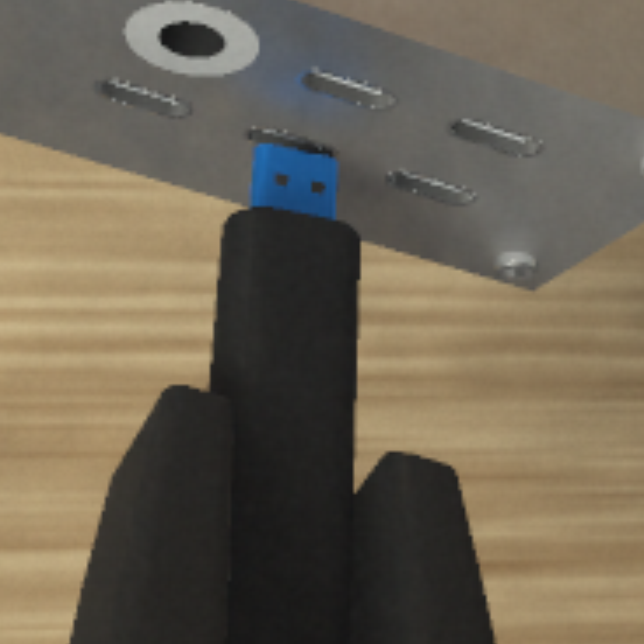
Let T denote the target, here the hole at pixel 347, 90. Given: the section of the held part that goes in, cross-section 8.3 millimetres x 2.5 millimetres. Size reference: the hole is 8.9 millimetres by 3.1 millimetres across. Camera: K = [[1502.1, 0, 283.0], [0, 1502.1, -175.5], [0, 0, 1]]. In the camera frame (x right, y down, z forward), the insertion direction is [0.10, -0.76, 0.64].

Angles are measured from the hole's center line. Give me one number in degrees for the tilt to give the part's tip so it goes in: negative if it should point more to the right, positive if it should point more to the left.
-2.4°
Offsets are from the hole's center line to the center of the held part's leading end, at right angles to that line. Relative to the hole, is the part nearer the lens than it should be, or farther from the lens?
Farther
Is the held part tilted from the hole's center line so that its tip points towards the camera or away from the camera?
towards
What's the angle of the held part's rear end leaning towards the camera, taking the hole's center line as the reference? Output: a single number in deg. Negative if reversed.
-5.1
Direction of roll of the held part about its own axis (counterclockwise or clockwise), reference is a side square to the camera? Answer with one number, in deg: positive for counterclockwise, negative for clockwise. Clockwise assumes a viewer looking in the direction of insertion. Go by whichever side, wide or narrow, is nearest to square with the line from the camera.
-21.4
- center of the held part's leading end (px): [296, 154]
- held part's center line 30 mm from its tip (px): [276, 500]
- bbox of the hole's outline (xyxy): [301, 72, 393, 108]
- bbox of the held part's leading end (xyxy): [253, 142, 338, 165]
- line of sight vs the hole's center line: 59.8°
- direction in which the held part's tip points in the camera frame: [0.06, -0.82, 0.57]
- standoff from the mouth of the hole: 2.3 mm
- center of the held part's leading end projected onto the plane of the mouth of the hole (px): [298, 132]
